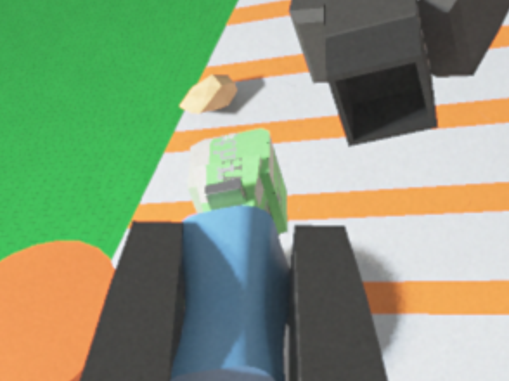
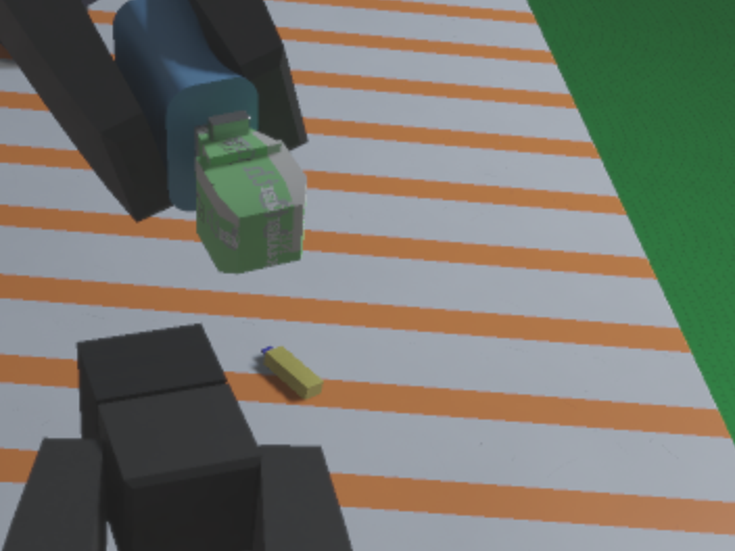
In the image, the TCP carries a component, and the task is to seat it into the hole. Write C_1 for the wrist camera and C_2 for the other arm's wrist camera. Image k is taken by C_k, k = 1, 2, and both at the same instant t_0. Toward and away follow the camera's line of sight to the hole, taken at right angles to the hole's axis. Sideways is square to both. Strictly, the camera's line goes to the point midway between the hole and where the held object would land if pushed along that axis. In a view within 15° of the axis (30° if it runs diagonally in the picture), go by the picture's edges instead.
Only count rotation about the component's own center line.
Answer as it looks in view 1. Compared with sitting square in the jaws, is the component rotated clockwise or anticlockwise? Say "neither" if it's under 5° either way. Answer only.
Anticlockwise

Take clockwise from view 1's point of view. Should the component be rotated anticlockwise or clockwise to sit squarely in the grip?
Clockwise
